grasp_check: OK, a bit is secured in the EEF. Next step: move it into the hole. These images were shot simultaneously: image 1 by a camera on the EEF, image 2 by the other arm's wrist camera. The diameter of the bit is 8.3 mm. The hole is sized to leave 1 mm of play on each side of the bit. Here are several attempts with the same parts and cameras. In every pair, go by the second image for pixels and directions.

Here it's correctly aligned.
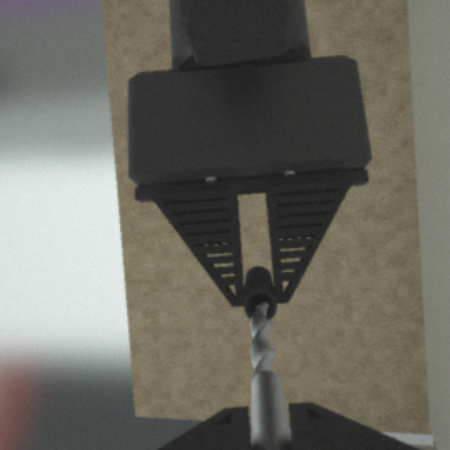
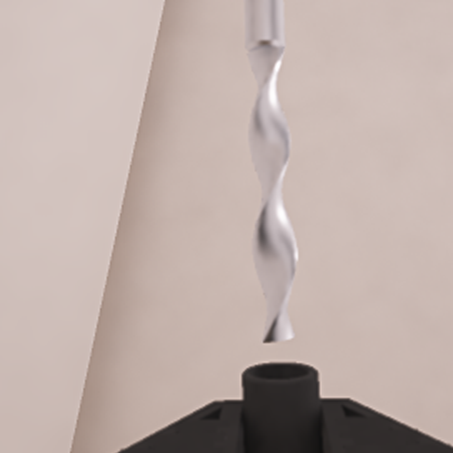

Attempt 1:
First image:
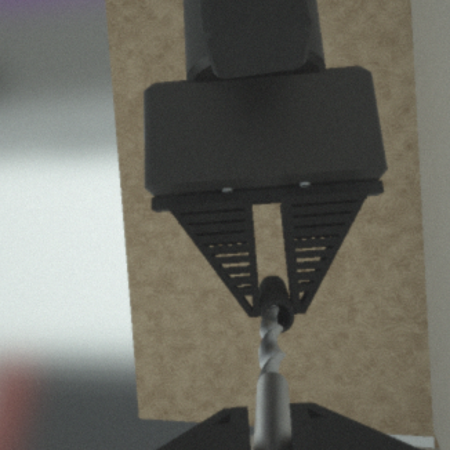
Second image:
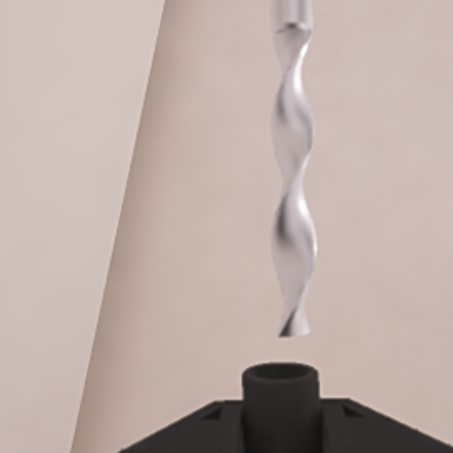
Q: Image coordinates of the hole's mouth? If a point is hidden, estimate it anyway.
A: x=279, y=371

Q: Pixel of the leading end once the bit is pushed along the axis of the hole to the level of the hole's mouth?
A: x=296, y=376

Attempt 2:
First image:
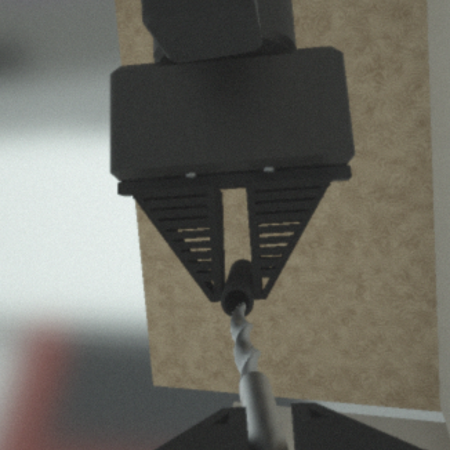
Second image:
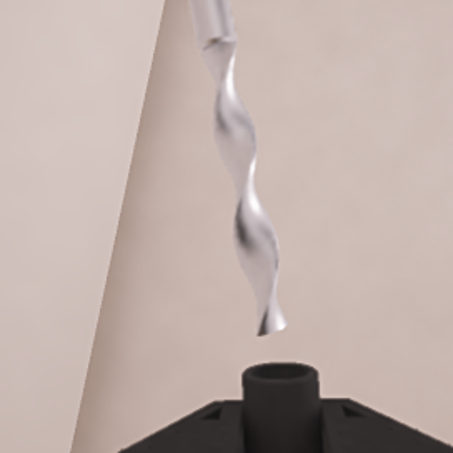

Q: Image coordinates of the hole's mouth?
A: x=279, y=371

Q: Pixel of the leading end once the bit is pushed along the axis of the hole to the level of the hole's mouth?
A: x=273, y=369

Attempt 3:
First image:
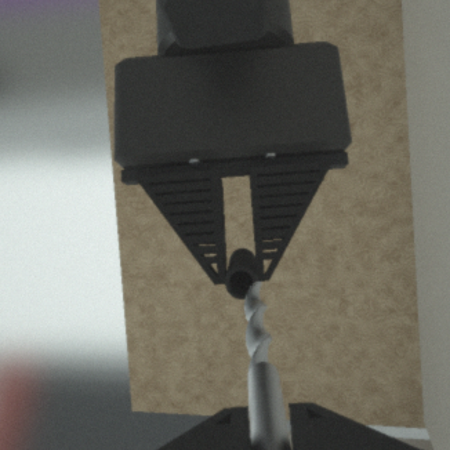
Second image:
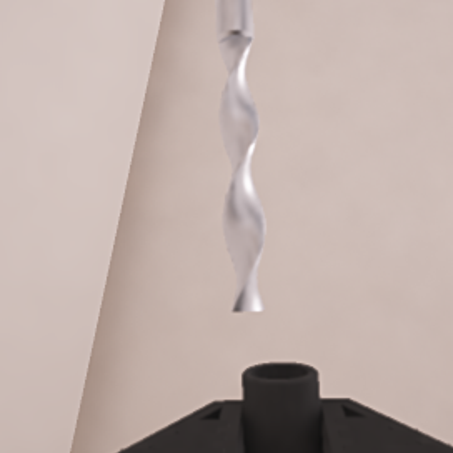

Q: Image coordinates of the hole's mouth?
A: x=279, y=371

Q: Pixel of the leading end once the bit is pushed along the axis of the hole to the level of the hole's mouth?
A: x=250, y=371
